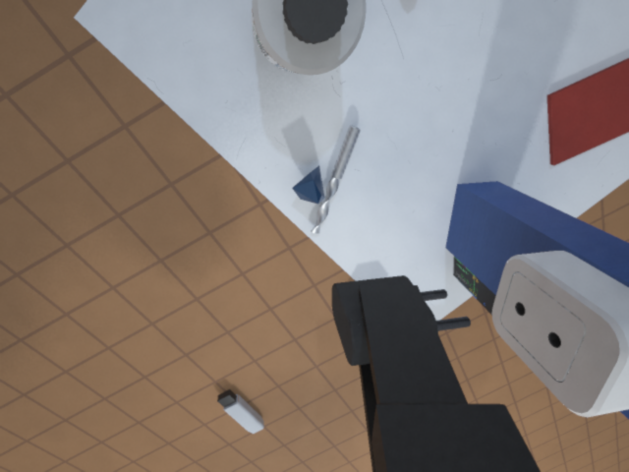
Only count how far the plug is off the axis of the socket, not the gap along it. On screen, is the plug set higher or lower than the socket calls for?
higher
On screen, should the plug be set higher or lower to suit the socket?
lower
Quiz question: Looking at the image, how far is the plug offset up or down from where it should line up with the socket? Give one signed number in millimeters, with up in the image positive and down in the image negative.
+11 mm
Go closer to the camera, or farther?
Closer.
